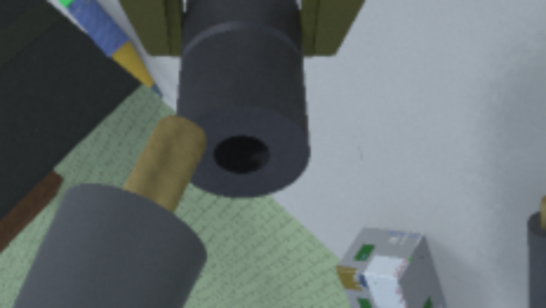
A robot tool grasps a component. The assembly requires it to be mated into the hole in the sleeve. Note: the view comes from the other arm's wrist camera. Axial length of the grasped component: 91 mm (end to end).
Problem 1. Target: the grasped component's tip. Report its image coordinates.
[182, 132]
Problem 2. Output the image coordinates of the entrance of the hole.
[241, 155]
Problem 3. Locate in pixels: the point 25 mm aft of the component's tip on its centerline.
[102, 296]
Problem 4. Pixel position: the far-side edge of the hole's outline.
[240, 173]
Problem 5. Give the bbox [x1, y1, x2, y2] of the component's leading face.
[157, 114, 208, 149]
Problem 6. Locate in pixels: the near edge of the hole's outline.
[243, 135]
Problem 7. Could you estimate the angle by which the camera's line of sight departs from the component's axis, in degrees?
58°
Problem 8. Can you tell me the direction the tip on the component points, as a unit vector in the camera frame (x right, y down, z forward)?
[0.35, -0.84, 0.41]
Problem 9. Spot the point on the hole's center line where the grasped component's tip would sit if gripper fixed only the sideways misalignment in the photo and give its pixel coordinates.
[241, 177]
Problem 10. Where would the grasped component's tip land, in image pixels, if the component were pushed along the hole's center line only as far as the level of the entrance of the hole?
[184, 109]
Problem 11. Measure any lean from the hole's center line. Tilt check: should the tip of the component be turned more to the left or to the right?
left
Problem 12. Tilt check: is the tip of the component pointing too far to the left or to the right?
right
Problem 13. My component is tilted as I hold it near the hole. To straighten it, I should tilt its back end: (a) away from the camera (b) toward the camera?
b
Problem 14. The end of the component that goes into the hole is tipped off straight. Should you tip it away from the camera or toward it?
away
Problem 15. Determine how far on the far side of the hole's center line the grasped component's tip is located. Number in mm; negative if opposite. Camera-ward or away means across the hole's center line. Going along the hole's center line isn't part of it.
-9
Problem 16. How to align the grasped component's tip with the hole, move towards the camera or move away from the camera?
away
